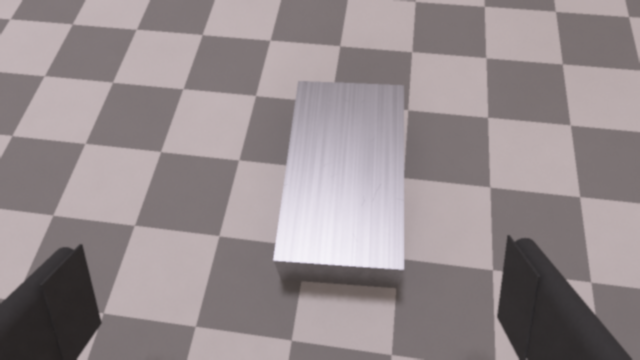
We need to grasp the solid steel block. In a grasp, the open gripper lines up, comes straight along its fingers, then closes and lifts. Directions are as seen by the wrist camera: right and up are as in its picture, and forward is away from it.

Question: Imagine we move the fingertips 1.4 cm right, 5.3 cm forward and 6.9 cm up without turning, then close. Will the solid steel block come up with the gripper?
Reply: No.

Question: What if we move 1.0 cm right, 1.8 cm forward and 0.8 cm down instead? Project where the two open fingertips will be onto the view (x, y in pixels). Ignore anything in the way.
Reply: (157, 299) and (512, 293)

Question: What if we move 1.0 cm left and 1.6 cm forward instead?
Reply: (84, 271) and (441, 265)

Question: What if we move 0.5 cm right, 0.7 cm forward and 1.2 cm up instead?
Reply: (125, 233) and (512, 225)
